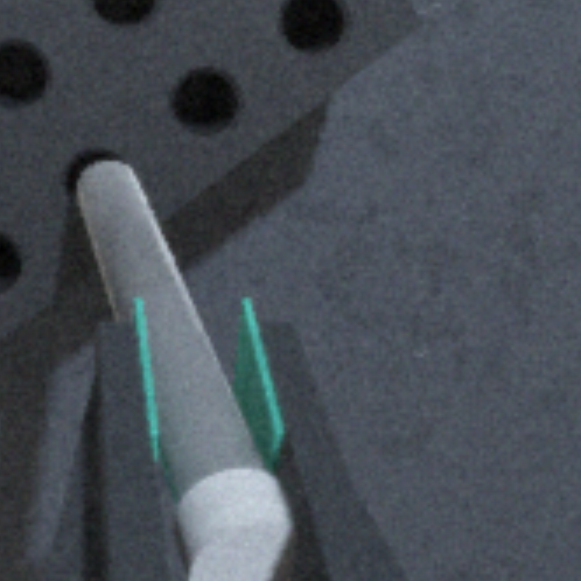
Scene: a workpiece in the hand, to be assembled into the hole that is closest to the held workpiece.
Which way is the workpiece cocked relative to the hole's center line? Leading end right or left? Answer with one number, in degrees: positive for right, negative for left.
-6
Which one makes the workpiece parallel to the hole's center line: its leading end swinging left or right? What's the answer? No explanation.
Right
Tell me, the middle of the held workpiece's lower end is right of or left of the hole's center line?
Right
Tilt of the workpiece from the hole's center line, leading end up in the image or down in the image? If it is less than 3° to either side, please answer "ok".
Up
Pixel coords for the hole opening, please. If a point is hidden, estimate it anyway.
(96, 186)
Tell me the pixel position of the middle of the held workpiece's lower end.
(107, 188)
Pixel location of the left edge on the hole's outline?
(64, 186)
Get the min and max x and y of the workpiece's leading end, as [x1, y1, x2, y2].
[78, 161, 135, 214]
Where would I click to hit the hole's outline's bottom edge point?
(96, 218)
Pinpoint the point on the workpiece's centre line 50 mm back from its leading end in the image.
(160, 327)
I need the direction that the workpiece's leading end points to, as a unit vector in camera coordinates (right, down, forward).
[-0.12, -0.36, 0.92]
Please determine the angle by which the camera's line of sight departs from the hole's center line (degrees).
10°
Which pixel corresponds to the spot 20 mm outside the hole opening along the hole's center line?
(101, 206)
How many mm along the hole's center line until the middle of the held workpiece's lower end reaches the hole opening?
Hard to tell from nearly end-on: probably 0 to 21 mm. A side view would settle it.
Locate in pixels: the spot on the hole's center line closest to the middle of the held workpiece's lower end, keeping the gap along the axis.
(98, 192)
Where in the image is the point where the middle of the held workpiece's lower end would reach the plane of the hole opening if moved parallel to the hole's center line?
(105, 182)
